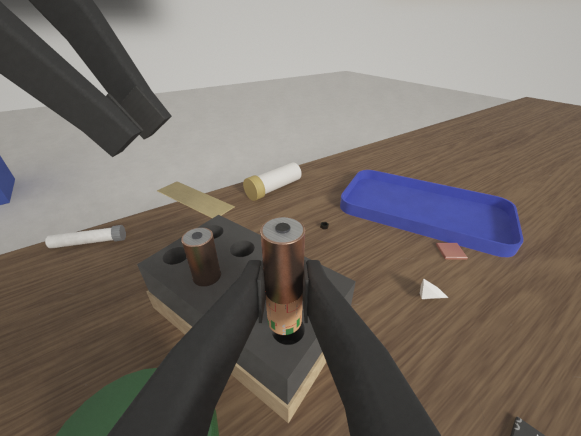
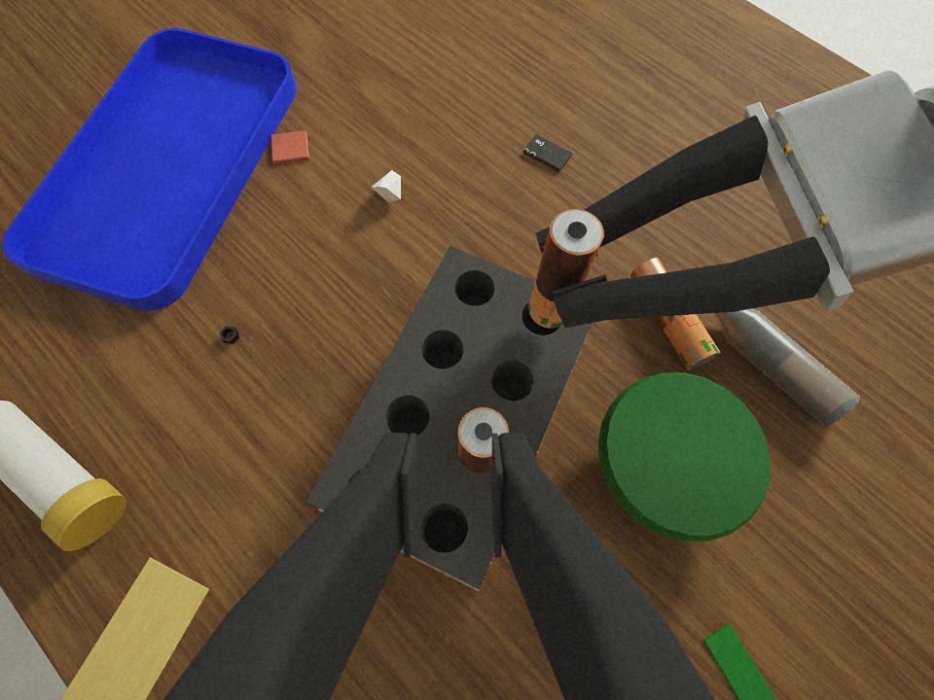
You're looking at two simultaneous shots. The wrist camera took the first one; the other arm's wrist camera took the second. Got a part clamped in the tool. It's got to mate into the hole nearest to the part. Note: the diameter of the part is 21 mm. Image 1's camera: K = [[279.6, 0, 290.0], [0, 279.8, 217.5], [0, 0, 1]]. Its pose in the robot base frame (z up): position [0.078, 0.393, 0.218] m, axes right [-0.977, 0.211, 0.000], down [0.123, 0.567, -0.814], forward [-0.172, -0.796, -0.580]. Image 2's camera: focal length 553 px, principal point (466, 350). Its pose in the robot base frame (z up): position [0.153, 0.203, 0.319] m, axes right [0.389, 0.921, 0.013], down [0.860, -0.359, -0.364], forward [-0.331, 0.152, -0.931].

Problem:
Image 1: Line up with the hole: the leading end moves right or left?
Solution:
Right
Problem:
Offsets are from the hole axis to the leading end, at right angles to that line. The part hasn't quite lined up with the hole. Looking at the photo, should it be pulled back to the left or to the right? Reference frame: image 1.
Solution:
It should be pulled back to the right.
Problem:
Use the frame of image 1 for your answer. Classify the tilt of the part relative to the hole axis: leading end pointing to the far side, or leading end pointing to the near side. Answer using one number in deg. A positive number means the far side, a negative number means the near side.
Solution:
0
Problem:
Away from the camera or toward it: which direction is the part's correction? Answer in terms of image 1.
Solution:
Away from the camera.
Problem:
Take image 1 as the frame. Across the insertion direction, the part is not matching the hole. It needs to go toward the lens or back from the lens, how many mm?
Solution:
Back from the lens, 1 mm.
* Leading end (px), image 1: (284, 319)
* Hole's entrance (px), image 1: (288, 329)
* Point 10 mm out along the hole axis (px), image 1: (288, 319)
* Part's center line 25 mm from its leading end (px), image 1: (284, 292)
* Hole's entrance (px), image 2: (542, 316)
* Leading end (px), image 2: (549, 309)
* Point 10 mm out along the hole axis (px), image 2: (544, 308)
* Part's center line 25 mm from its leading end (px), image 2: (557, 285)
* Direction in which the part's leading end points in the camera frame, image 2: [-0.01, 0.36, 0.93]
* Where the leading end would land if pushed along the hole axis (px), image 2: (545, 319)
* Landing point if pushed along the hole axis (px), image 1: (284, 331)
